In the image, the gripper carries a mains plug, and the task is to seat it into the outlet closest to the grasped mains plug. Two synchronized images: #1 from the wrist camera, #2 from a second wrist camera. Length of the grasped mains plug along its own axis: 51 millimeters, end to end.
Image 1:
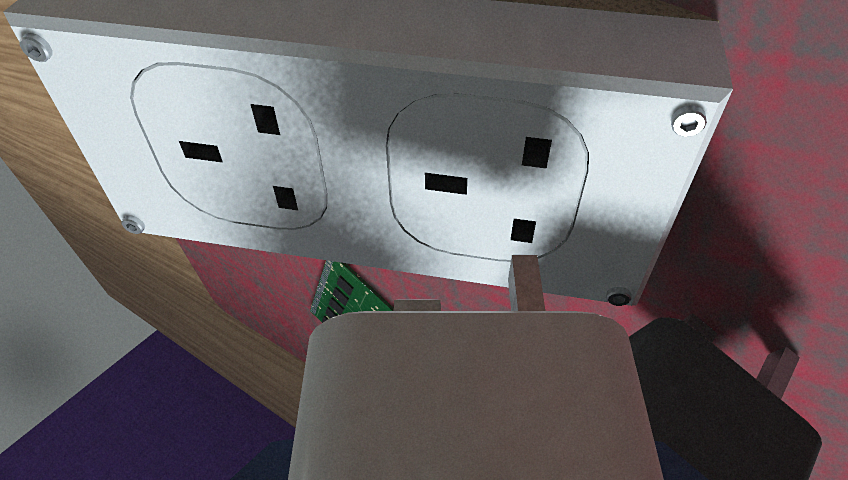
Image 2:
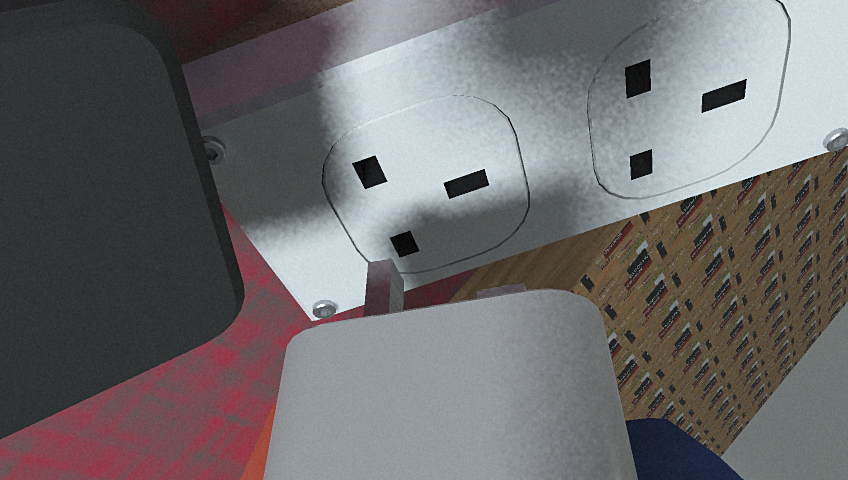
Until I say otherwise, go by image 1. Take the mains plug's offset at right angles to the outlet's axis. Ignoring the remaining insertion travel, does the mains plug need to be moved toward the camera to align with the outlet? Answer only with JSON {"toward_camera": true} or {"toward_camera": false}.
{"toward_camera": true}
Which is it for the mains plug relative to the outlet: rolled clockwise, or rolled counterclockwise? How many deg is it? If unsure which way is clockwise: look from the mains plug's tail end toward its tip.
0°
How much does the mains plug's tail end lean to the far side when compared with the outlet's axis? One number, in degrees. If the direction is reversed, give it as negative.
-1
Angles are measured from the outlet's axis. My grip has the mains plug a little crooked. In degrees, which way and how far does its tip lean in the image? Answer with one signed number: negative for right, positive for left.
11°
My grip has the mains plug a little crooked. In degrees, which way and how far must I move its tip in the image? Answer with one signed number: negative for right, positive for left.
-11°
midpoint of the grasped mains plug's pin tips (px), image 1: [460, 304]
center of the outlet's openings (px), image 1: [482, 188]
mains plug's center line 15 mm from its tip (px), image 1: [463, 382]
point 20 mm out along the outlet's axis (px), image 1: [467, 264]
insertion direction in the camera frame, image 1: [0.19, -0.75, 0.64]
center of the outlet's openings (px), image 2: [431, 196]
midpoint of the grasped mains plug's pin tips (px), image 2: [459, 298]
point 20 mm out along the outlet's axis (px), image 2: [451, 267]
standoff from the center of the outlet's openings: 28.3 mm
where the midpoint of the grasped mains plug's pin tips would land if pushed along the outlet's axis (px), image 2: [430, 192]
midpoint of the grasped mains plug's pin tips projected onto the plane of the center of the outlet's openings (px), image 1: [481, 192]
